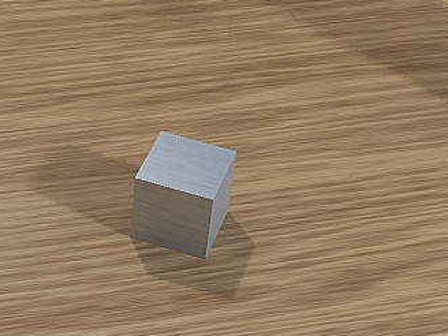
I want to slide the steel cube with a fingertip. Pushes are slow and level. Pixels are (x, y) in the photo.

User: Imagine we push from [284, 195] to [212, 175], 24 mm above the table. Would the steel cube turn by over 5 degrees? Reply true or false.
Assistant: true
